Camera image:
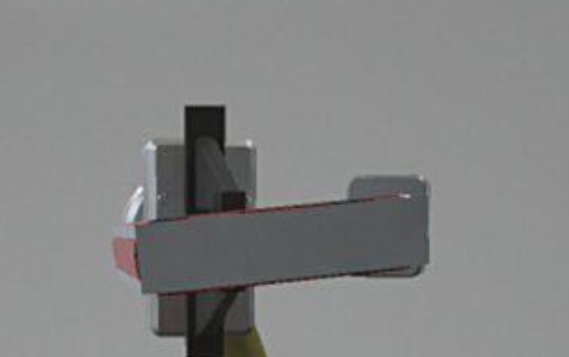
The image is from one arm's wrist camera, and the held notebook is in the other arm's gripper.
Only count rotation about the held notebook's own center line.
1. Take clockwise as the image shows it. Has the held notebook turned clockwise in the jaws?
no

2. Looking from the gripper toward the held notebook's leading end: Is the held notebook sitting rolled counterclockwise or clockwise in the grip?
clockwise

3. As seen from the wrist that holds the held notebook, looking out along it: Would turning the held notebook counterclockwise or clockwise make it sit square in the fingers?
counterclockwise

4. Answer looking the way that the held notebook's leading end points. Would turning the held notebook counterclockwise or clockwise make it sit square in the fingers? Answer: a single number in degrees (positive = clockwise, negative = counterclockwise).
-5
